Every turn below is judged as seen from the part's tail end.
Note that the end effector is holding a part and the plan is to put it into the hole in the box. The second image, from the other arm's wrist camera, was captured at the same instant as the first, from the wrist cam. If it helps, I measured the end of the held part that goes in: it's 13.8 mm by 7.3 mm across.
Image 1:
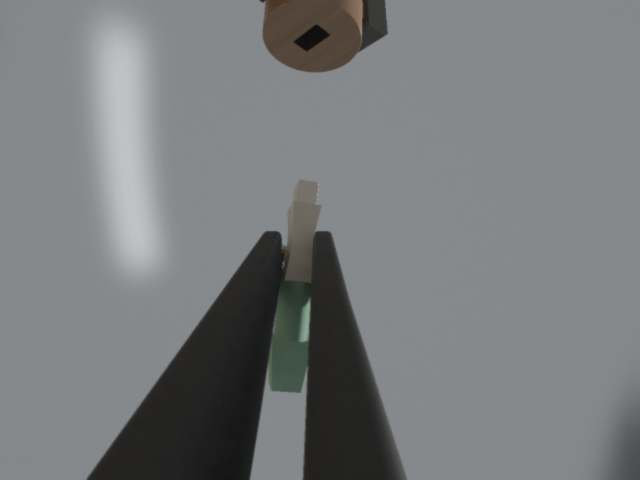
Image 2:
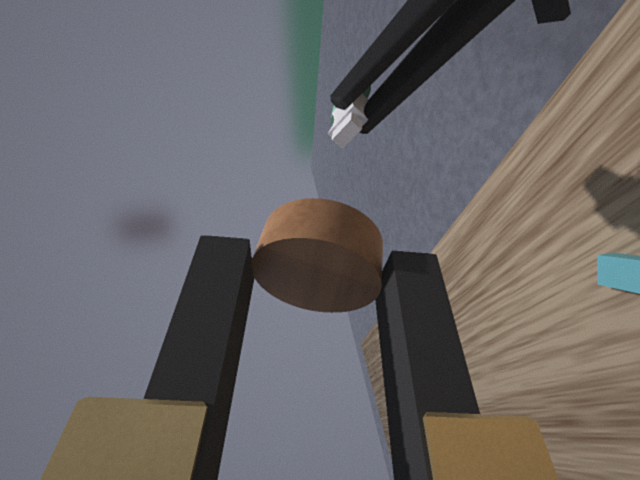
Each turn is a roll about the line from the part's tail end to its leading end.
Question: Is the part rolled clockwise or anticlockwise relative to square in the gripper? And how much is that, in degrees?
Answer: Clockwise, 11 degrees
